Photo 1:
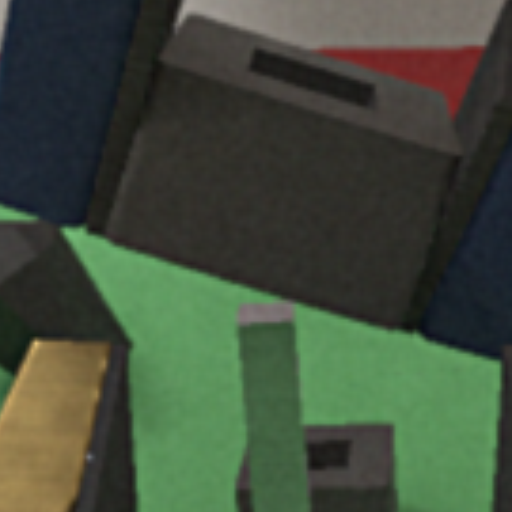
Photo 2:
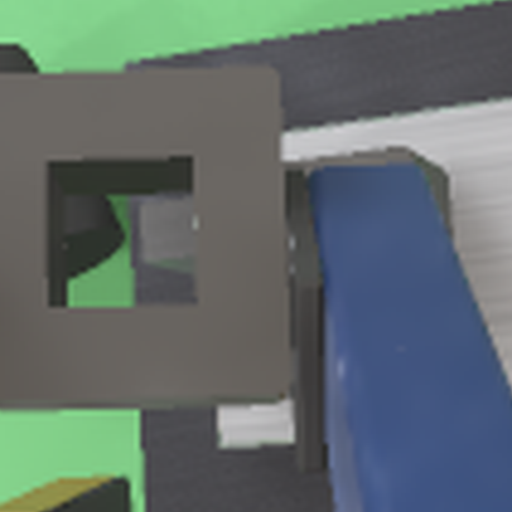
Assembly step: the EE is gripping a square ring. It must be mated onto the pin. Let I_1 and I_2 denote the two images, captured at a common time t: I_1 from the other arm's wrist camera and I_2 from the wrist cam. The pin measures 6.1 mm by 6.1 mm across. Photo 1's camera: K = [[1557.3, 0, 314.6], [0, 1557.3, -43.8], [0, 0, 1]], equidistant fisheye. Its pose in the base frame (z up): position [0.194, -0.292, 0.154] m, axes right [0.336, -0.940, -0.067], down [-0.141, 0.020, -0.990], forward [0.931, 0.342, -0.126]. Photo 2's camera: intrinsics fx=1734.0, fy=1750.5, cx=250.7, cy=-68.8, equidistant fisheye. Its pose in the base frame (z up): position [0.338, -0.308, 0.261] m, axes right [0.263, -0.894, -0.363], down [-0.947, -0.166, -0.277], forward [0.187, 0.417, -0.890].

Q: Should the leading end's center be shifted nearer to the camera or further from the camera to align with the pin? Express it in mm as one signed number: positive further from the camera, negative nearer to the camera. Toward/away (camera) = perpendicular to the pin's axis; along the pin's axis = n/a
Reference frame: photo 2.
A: 1.5

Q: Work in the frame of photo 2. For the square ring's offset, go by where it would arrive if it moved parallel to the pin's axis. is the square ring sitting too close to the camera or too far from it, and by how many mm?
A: too close to the camera, 1.5 mm

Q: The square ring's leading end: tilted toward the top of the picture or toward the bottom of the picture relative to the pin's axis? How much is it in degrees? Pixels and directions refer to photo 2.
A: down, 7 degrees

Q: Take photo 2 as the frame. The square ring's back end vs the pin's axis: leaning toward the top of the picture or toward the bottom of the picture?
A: up

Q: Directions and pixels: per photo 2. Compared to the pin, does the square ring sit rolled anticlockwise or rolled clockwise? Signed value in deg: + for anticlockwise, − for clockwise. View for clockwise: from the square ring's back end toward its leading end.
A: -2

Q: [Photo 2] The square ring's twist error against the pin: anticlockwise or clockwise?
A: The twist error is clockwise.

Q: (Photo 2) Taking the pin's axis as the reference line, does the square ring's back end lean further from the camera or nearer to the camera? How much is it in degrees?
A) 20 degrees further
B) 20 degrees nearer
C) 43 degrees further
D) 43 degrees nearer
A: B

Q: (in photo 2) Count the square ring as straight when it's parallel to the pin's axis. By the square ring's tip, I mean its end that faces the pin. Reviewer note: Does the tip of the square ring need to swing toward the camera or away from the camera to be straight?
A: The tip needs to swing 20° toward the camera.
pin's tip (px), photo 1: (266, 312)
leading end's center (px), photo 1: (259, 244)
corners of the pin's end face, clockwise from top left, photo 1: (238, 304), (294, 301), (294, 320), (236, 324)
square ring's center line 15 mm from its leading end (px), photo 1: (303, 109)
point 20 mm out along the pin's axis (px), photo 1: (251, 133)
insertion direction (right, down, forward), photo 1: [0.07, 0.99, 0.13]
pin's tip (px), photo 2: (167, 229)
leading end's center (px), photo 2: (132, 260)
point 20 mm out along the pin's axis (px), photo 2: (81, 203)
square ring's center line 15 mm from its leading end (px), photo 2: (123, 237)
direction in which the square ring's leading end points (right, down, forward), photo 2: [-0.01, 0.32, 0.95]
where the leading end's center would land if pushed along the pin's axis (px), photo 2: (170, 270)
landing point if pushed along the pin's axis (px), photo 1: (265, 326)
